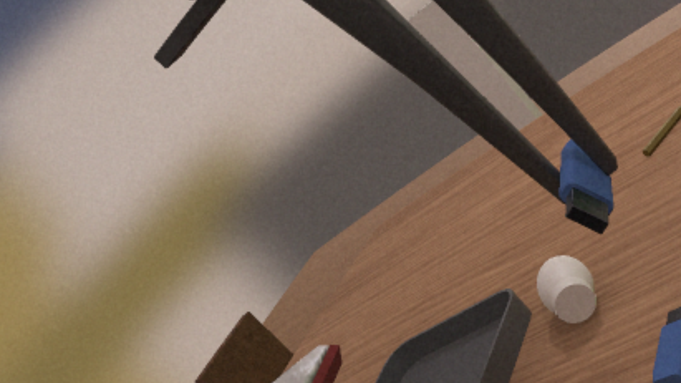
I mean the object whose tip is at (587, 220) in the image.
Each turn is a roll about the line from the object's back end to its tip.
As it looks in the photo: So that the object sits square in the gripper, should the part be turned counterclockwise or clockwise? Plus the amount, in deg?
21° clockwise

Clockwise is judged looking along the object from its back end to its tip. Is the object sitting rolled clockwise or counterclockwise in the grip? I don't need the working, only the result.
clockwise

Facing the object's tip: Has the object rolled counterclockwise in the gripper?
yes
